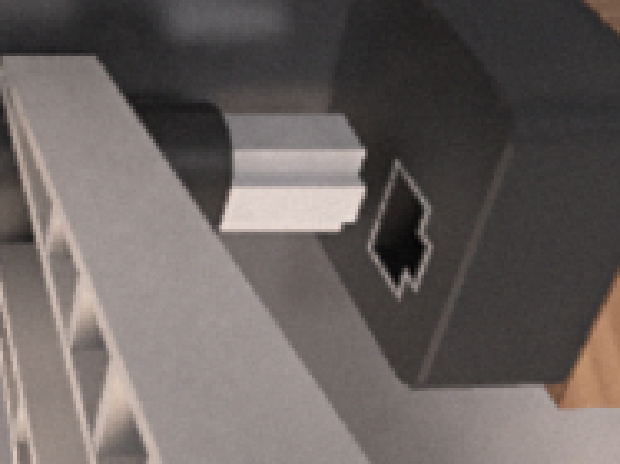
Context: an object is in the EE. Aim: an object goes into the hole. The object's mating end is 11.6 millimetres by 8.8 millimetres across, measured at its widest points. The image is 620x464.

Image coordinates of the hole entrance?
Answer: (398, 229)
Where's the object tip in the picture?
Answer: (343, 172)
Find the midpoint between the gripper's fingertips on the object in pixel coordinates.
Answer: (35, 137)
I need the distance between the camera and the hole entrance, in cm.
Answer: 17.9 cm
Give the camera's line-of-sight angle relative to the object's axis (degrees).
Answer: 66.5 degrees
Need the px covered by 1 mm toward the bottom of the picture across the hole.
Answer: 9.4
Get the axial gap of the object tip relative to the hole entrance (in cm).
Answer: 0.2 cm
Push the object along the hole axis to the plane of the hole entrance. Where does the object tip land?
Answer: (363, 171)
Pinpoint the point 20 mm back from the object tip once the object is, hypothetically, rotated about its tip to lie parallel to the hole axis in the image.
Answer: (169, 177)
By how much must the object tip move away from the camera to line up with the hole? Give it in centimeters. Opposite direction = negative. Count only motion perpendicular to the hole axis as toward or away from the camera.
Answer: -0.7
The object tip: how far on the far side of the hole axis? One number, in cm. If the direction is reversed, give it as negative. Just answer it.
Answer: 0.7
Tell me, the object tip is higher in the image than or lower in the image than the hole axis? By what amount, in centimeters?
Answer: Higher, 0.6 cm
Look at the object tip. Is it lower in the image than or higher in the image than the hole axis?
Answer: Higher
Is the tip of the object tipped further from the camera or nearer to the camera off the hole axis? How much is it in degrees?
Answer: Nearer, 1.5 degrees
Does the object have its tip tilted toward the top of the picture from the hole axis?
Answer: No
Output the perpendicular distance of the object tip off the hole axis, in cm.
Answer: 0.9 cm
